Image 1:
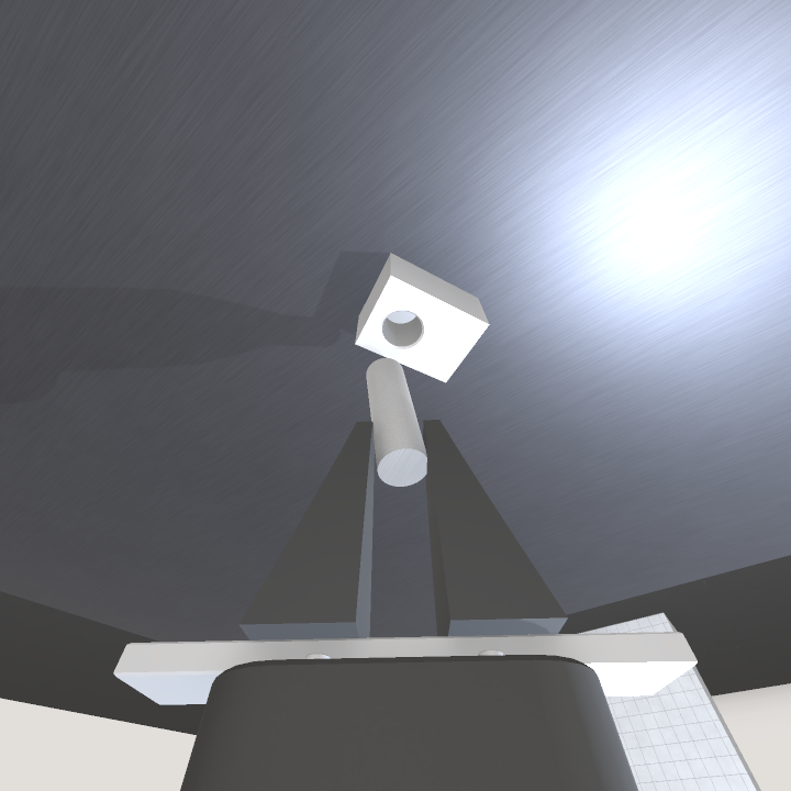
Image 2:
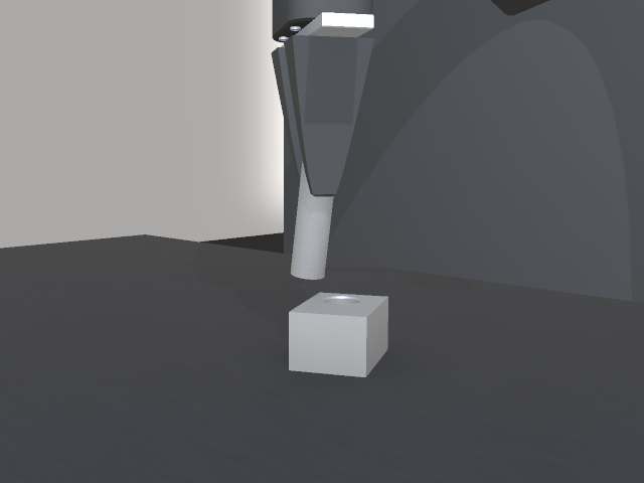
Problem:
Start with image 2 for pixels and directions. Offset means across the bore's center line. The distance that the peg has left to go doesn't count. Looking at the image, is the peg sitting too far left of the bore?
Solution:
Yes
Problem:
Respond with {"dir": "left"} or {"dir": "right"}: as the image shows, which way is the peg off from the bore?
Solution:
{"dir": "left"}
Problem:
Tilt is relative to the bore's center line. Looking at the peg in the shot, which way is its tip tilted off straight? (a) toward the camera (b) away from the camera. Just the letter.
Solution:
b
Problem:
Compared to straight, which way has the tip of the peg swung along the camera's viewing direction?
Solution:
Away from the camera
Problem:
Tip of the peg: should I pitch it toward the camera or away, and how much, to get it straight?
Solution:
Toward, 5°
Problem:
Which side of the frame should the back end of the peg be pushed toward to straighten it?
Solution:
Left
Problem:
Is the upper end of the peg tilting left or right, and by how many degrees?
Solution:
Right, 6 degrees
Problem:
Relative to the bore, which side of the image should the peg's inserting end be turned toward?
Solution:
Right
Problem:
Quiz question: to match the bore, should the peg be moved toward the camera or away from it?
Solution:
Toward it
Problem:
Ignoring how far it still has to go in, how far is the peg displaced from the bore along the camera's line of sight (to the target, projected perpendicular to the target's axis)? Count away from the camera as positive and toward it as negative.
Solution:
+5 mm
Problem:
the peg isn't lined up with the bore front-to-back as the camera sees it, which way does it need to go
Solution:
forward, toward the camera
